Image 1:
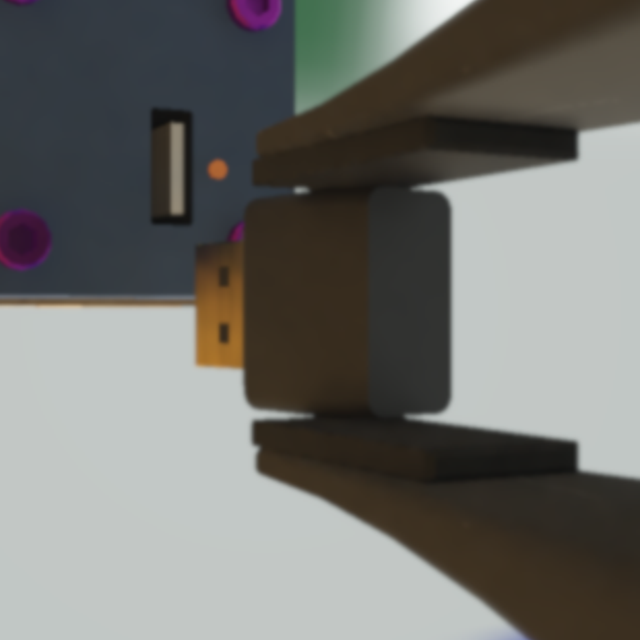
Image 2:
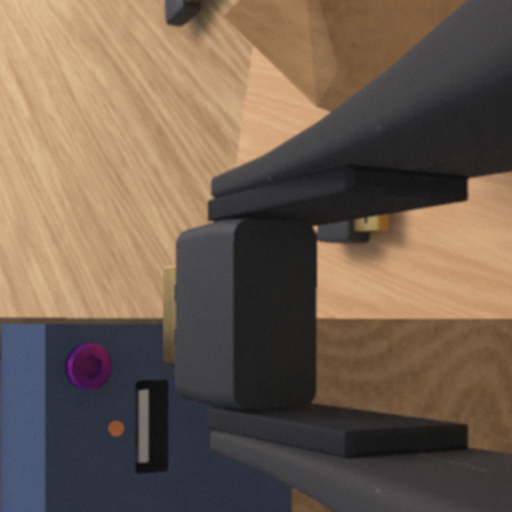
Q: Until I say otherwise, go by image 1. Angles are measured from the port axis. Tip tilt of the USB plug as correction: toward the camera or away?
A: As correction, the tip should be tilted 8° away from the camera.
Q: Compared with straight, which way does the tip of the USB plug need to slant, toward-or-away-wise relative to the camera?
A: Away from the camera
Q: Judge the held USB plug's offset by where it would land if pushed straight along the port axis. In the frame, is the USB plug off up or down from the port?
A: down
